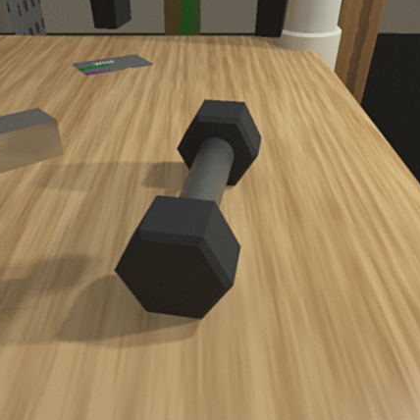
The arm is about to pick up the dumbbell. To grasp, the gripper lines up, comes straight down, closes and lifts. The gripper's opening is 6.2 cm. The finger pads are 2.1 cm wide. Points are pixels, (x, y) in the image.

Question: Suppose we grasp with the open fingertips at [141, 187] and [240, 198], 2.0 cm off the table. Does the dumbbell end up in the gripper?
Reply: Yes
